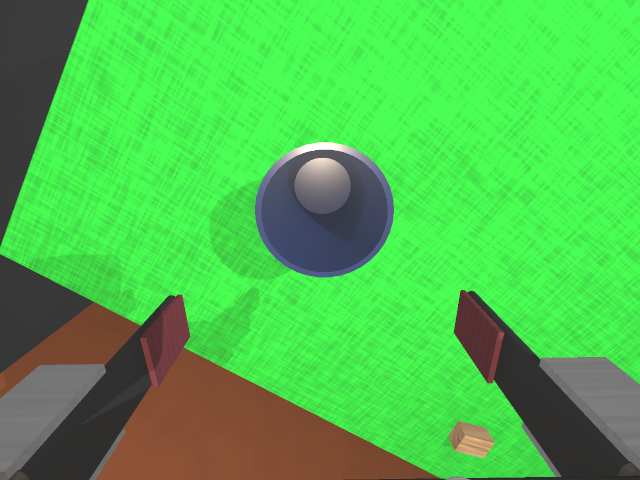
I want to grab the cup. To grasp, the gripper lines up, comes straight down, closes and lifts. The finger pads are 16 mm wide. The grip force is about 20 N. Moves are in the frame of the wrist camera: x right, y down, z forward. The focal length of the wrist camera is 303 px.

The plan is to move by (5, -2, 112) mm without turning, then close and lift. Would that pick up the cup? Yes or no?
No

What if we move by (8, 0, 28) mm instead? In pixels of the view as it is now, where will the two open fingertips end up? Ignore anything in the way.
(234, 298) and (444, 295)

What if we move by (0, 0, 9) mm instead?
(197, 309) and (444, 305)

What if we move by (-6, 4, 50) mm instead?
(220, 299) and (398, 296)

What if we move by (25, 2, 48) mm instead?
(283, 294) and (463, 291)
